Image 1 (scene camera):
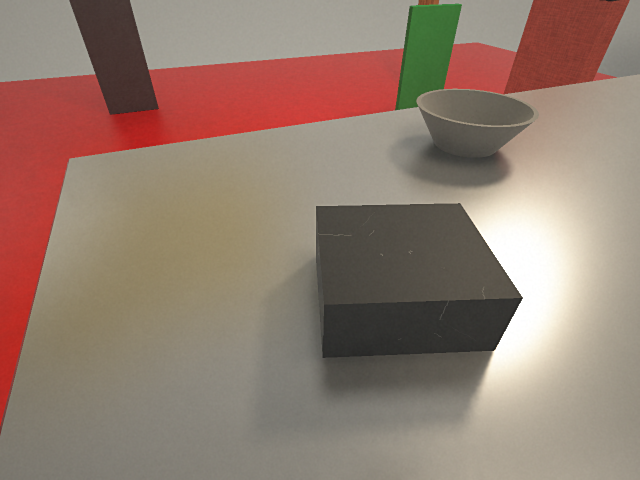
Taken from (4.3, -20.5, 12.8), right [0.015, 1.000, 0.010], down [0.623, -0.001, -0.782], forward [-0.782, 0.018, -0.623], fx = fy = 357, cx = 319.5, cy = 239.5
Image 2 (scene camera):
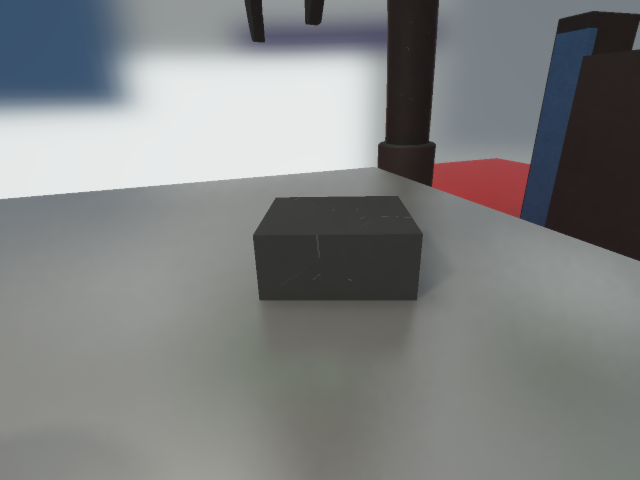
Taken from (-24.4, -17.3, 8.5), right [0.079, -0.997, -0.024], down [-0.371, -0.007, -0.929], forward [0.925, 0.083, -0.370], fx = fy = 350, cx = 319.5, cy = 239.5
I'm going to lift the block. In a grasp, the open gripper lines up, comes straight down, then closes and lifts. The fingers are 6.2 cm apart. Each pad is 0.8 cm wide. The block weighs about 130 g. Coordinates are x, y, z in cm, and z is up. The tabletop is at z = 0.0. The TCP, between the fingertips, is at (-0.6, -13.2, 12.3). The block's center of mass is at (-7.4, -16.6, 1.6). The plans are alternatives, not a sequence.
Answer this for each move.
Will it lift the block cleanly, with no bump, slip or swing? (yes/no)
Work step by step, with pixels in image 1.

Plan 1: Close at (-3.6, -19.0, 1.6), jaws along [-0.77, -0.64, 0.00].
Open fingertips: (301, 295) and (421, 406)
Their height above the table: 1.6 cm
Way in: clear.
The fingers overlap it by 1.6 cm from their tips.
They meet a corner or a slope.
That's too steep for friction to hold.
Answer: no

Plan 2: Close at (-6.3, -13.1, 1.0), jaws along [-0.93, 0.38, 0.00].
Open fingertips: (476, 356) and (481, 257)
Their height above the table: 1.0 cm
Way in: clear.
The fingers overlap it by 2.3 cm from their tips.
They meet a corner or a slope.
That's too steep for friction to hold.
Answer: no
